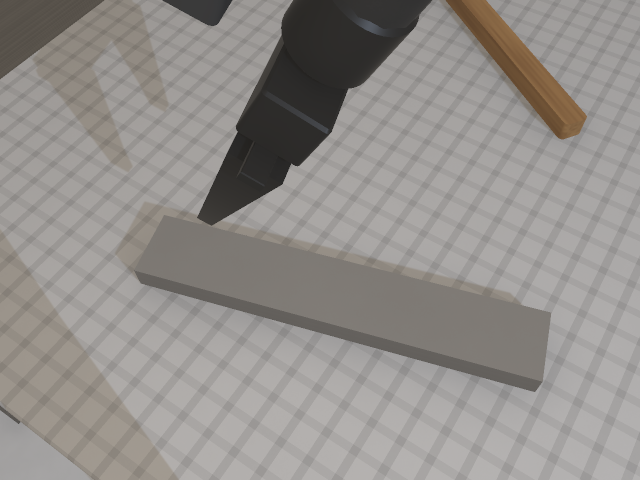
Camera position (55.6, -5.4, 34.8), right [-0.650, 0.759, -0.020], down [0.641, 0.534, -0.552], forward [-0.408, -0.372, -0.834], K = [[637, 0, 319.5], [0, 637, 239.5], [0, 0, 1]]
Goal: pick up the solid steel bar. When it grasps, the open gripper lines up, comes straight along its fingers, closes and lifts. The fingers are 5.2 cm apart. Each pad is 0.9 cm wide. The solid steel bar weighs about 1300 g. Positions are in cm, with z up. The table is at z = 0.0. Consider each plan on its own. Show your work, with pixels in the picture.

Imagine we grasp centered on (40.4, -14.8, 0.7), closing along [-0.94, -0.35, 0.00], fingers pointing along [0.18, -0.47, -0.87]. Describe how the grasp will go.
Open fingertips: (363, 346) and (389, 272)
Their height above the table: 0.7 cm
Way in: clear.
The fingers overlap it by 1.3 cm from their tips.
Width at the pads: 4.3 cm
Once gripped, the pads press on it head-on.
Weight: about 1300 g
Center of mass: (336, 297)
That's more twist than the pads can resist.
Answer: It swings in the fingers, since they grip too far from its center of mass.

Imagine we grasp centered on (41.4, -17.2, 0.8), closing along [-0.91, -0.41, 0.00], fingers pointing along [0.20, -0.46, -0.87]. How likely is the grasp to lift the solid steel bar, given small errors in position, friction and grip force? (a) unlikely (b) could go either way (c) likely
Open fingertips: (324, 334) and (347, 261)
Their height above the table: 0.8 cm
Way in: clear.
The fingers overlap it by 1.2 cm from their tips.
Width at the pads: 4.3 cm
Once gripped, the pads press on it head-on.
Weight: about 1300 g
Center of mass: (336, 297)
The pads can hold that.
Answer: c

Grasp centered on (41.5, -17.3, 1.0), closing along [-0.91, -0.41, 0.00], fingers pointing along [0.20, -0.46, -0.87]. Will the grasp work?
Open fingertips: (322, 332) and (345, 259)
Their height above the table: 1.0 cm
Way in: clear.
The fingers overlap it by 1.0 cm from their tips.
Width at the pads: 4.3 cm
Once gripped, the pads press on it head-on.
Weight: about 1300 g
Center of mass: (336, 297)
The pads can hold that.
Answer: Yes

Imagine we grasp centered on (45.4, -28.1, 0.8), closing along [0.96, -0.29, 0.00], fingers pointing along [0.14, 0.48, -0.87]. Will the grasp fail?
Open fingertips: (127, 261) and (201, 223)
Their height above the table: 0.8 cm
Way in: clear.
The fingers overlap it by 1.1 cm from their tips.
They meet a corner or a slope.
That's too steep for friction to hold.
Answer: Yes.

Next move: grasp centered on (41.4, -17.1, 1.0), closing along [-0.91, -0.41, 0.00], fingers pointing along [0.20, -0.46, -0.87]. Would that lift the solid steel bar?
Open fingertips: (325, 333) and (348, 260)
Their height above the table: 1.0 cm
Way in: clear.
The fingers overlap it by 0.9 cm from their tips.
Width at the pads: 4.3 cm
Once gripped, the pads press on it head-on.
Weight: about 1300 g
Center of mass: (336, 297)
The pads can hold that.
Answer: Yes.

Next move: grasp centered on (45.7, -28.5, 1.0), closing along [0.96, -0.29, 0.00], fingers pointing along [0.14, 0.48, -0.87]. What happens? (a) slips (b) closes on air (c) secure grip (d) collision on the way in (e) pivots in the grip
Open fingertips: (120, 259) and (194, 221)
Their height above the table: 1.0 cm
Way in: clear.
The fingers overlap it by 1.0 cm from their tips.
They meet a corner or a slope.
That's too steep for friction to hold.
Answer: a
